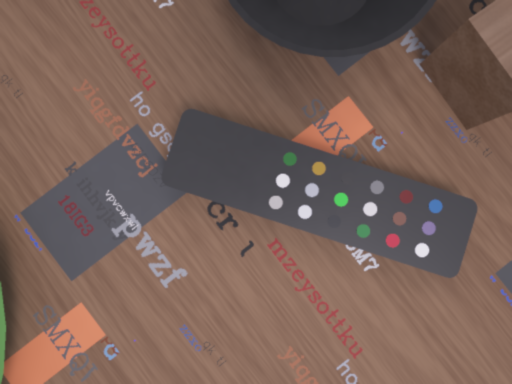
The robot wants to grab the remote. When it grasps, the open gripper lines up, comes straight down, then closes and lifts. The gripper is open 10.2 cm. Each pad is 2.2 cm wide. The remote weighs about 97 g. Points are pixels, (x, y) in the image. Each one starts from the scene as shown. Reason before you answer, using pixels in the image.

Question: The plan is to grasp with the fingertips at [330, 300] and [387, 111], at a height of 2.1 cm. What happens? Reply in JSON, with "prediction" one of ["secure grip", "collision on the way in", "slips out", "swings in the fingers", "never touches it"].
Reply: Way in: clear.
Between the pads: nothing. They close 0.3 cm short of it.
Answer: {"prediction": "never touches it"}

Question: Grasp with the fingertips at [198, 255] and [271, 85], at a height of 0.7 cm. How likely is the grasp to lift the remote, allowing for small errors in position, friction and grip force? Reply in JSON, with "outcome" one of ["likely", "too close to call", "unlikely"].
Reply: Way in: clear.
The fingers overlap it by 1.0 cm from their tips.
Width at the pads: 4.4 cm
Once gripped, the pads press on it about 5° from head-on.
Weight: about 97 g
Center of mass: [316, 193], 4.6 cm horizontally from the middle of where it's gripped
The pads can hold that.
Answer: {"outcome": "likely"}
